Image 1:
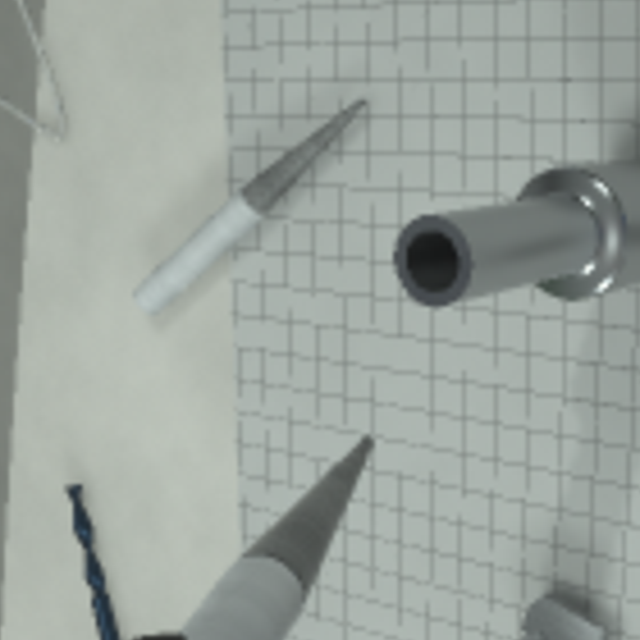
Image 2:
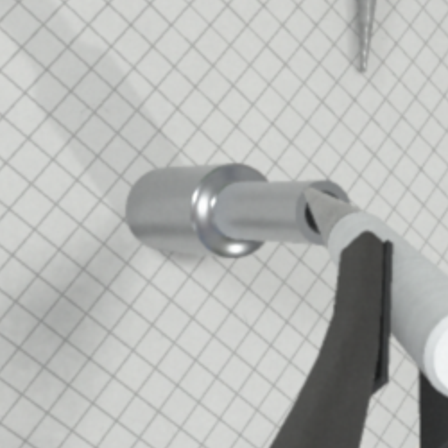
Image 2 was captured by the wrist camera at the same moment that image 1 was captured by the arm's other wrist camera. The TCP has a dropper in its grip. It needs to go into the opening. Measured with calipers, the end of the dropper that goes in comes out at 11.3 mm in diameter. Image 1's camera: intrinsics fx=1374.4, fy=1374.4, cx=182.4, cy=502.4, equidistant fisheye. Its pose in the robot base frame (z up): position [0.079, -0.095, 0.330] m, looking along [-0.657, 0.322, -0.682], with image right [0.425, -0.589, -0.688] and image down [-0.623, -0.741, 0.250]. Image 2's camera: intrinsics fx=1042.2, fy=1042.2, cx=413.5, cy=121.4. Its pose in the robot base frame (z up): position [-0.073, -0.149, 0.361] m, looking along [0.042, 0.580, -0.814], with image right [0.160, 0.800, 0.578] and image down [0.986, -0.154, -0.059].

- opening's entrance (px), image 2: (324, 212)
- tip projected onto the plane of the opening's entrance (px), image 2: (232, 192)
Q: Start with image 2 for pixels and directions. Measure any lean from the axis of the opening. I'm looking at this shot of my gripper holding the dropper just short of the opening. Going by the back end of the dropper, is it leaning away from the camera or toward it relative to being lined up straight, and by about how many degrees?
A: Toward the camera, 19°
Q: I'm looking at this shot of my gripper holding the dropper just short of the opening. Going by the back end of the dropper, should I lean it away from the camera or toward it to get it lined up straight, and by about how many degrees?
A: Away from the camera, 19°
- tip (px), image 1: (367, 443)
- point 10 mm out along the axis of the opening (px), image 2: (343, 213)
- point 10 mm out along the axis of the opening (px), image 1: (402, 267)
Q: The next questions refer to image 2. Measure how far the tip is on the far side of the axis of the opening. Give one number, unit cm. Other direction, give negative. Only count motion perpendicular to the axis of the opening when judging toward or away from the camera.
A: -2.76
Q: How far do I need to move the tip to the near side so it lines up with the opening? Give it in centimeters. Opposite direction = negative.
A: -2.76
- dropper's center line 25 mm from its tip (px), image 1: (323, 507)
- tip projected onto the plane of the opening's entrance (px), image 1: (491, 397)
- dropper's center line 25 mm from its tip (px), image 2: (330, 213)
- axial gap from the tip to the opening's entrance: 3.99 cm
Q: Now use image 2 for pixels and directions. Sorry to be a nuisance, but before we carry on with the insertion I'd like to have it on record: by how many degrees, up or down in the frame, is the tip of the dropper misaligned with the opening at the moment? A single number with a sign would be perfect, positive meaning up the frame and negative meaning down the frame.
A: +11°
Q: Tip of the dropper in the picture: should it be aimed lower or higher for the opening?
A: lower
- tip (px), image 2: (308, 192)
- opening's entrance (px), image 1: (432, 261)
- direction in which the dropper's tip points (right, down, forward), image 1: [0.38, -0.42, 0.82]
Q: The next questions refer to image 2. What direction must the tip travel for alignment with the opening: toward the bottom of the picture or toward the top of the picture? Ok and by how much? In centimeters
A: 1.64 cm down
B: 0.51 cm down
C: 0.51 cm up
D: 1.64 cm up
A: B
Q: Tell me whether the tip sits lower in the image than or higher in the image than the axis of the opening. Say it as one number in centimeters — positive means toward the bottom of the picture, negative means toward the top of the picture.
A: -0.51
